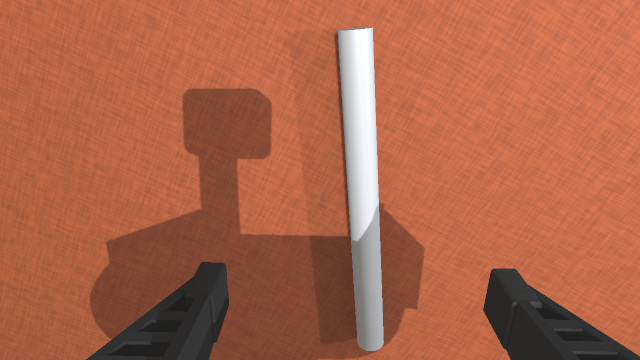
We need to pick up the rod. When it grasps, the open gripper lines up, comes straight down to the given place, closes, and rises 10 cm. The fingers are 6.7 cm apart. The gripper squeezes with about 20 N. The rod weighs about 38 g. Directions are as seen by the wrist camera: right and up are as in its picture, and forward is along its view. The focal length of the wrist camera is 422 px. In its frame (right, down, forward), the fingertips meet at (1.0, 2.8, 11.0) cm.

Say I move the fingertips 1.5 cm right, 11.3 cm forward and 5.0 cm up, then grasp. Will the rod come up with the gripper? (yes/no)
yes

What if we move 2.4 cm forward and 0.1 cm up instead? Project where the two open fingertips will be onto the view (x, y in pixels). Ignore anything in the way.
(244, 262) and (456, 267)

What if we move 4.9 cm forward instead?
(256, 251) and (434, 255)

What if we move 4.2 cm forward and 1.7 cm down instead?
(253, 302) and (440, 306)

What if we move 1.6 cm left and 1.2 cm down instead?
(166, 331) and (424, 336)

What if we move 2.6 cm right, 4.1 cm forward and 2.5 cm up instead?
(326, 184) and (514, 188)
